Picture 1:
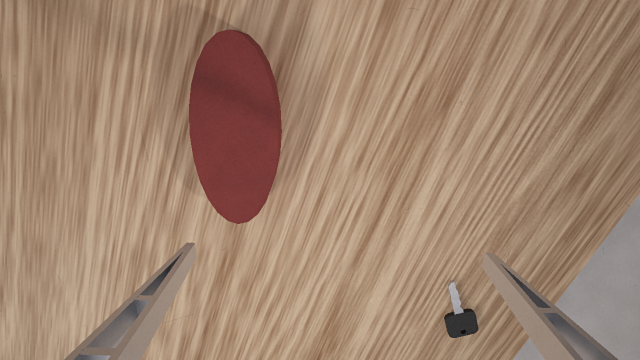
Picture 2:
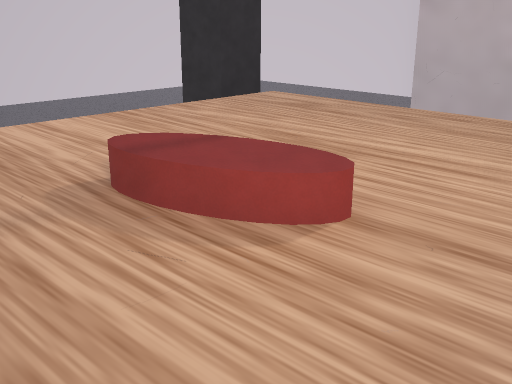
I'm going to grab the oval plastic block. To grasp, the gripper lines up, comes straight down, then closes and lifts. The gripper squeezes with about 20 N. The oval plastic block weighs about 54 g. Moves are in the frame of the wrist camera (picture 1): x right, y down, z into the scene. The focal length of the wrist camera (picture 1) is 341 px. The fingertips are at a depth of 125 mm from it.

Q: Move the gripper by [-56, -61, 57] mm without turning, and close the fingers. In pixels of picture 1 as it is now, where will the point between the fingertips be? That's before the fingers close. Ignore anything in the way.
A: [228, 116]

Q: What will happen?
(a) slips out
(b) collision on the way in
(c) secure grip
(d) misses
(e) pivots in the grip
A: c

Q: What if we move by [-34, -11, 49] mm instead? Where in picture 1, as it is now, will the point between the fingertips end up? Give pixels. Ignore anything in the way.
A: [268, 211]

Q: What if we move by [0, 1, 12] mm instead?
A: [338, 250]

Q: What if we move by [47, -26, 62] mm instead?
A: [420, 183]

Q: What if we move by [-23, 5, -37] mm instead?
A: [259, 306]

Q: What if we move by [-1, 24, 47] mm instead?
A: [332, 281]

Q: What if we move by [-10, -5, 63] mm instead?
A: [315, 220]

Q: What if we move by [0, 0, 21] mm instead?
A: [337, 244]
